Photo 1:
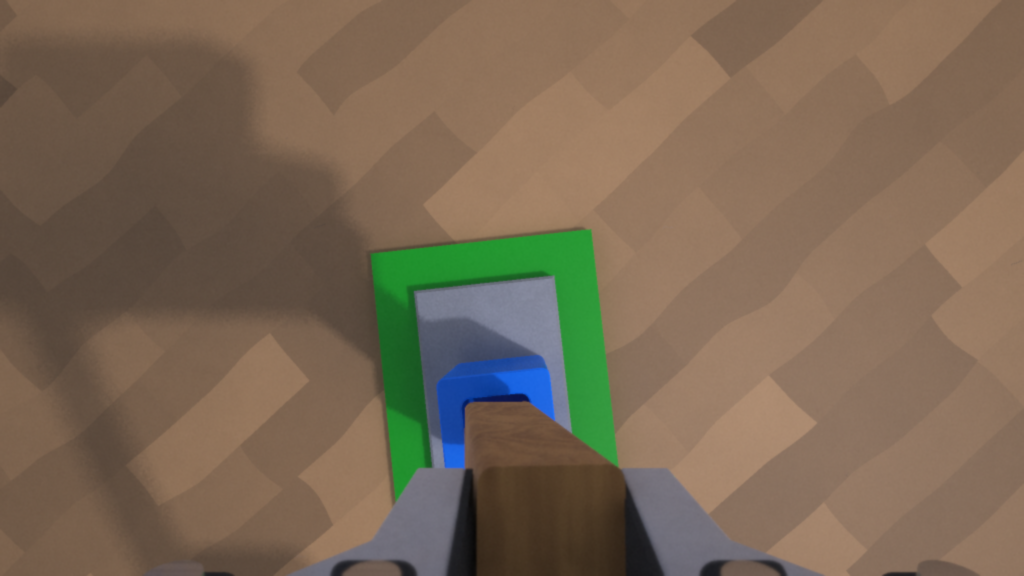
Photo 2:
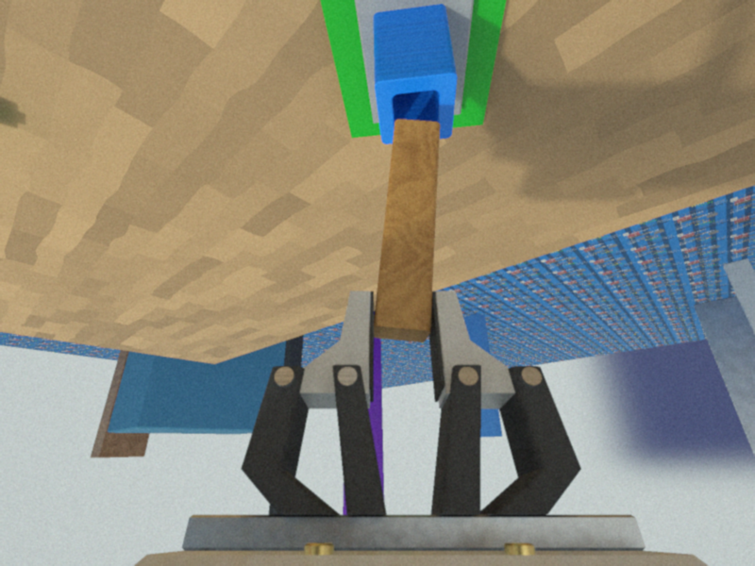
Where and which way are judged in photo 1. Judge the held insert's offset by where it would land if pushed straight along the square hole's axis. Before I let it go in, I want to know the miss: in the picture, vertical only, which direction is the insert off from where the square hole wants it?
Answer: Up

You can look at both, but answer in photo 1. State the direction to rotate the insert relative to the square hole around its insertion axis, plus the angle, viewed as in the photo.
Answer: counterclockwise, 6.4°

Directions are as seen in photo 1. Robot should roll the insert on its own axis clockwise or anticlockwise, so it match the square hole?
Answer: anticlockwise

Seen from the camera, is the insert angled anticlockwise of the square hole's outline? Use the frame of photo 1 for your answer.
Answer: No

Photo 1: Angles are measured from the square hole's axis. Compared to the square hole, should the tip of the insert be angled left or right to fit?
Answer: Right.

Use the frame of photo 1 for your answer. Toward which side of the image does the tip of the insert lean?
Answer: Left

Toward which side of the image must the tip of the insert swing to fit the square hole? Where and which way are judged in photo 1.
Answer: Right

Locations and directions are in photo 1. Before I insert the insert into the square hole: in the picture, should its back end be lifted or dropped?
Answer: Dropped

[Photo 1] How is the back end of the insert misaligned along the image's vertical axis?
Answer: Tilted up

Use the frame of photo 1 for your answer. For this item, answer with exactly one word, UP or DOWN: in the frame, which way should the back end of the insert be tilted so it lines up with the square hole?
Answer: DOWN

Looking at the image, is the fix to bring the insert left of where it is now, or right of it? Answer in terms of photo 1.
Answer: The fix is to bring it left.

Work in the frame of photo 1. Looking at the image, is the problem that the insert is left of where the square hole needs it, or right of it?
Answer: It's right of it.
